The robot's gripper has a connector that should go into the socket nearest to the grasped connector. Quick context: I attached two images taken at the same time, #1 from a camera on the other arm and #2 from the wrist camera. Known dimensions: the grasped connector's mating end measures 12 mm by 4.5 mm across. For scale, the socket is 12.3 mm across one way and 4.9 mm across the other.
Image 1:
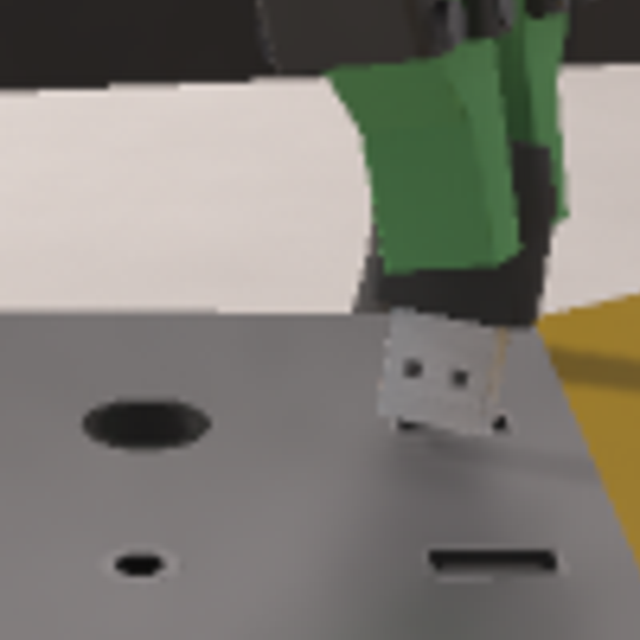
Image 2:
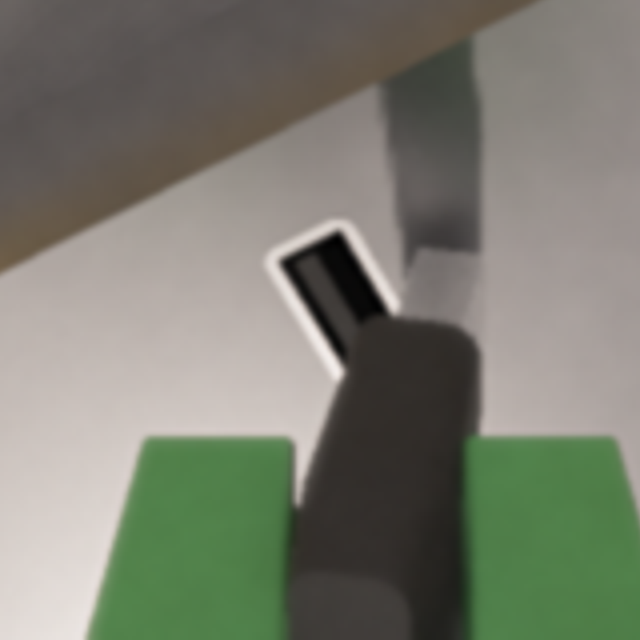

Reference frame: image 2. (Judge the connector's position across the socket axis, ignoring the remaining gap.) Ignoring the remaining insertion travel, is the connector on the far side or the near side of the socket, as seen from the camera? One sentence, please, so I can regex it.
It is on the far side.
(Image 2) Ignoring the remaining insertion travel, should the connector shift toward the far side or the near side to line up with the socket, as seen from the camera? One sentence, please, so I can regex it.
It should shift toward the near side.
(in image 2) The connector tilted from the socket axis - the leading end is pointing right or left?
Right
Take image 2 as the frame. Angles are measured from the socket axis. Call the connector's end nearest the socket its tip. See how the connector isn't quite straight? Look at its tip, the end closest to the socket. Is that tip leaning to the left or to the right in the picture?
Right
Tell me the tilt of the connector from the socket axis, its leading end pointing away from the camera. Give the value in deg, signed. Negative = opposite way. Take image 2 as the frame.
3
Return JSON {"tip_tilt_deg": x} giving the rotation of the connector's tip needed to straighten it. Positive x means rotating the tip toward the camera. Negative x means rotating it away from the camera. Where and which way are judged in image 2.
{"tip_tilt_deg": 3}
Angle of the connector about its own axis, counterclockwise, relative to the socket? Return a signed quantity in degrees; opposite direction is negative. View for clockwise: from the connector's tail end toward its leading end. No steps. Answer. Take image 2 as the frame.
-28
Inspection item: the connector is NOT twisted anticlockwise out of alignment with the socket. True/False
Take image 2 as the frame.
True
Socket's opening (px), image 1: [453, 424]
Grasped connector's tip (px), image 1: [434, 424]
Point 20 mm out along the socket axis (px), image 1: [463, 252]
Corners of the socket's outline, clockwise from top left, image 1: [395, 415], [505, 415], [512, 433], [400, 433]
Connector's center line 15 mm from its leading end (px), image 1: [456, 286]
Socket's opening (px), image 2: [352, 315]
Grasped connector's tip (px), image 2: [450, 333]
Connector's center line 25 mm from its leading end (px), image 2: [373, 610]
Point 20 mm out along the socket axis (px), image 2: [376, 529]
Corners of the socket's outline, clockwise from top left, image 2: [274, 259], [341, 225], [428, 370], [362, 403]
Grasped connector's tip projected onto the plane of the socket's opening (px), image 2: [446, 311]
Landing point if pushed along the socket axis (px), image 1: [433, 444]
